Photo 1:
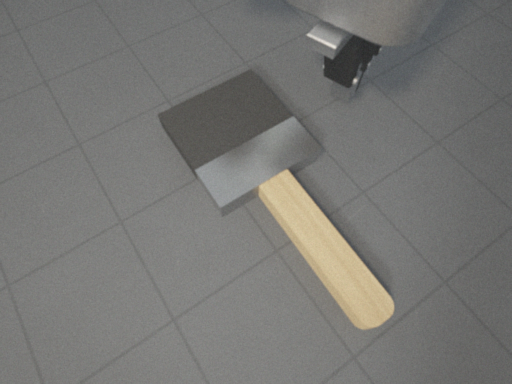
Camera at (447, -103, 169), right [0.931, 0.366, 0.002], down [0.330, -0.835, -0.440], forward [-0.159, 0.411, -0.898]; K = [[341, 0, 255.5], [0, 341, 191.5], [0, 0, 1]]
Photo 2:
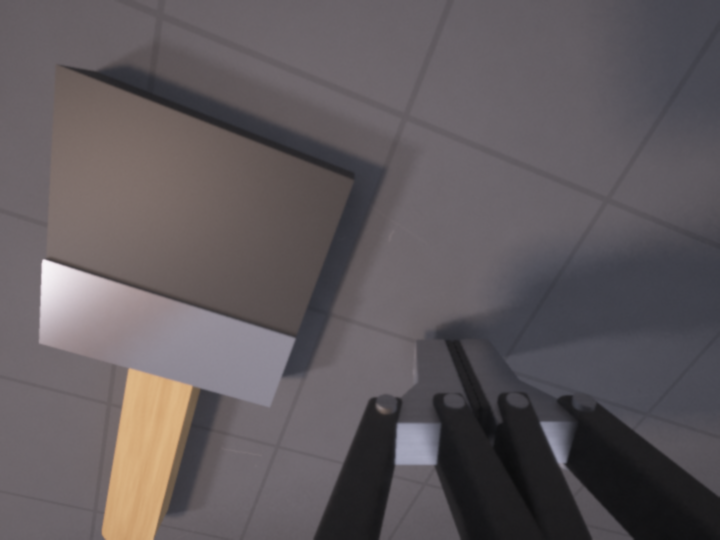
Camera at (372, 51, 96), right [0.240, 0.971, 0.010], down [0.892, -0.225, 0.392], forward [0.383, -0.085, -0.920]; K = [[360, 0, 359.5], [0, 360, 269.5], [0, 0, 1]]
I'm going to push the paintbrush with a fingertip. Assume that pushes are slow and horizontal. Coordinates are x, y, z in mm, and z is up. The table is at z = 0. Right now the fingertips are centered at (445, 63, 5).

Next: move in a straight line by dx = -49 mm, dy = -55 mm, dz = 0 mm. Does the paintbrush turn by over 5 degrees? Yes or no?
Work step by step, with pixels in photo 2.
The push goes from (450, 356) to (219, 250).
In photo 2, it goes mostly left.
The center of mass is at (177, 333).
The push's line passes above the center of mass.
Pushing left, above the center of mass, turns it counterclockwise.
Answer: Yes
